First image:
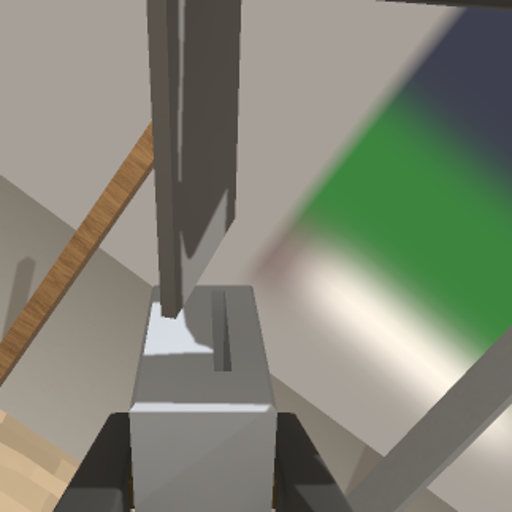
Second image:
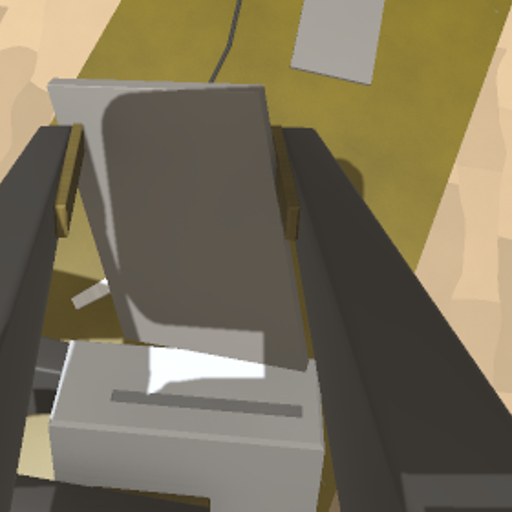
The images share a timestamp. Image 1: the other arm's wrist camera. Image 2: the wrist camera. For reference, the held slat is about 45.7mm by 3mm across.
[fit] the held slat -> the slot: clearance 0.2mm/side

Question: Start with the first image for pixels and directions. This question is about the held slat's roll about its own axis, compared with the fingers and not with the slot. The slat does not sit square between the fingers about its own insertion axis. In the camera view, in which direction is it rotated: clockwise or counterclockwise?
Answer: Clockwise
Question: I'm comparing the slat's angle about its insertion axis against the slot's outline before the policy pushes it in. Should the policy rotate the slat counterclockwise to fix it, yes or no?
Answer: Yes.
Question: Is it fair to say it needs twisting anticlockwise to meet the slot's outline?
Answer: Yes
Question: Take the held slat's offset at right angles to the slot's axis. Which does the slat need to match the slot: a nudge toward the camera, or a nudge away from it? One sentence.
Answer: It needs a nudge toward the camera.
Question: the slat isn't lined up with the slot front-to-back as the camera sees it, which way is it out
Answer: back, away from the camera
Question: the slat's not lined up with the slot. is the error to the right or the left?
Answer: to the left
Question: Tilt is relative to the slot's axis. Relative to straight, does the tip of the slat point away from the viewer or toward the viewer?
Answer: away
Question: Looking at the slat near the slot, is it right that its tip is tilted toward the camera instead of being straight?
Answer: No
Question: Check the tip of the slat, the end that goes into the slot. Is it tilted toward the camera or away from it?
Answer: Away from it
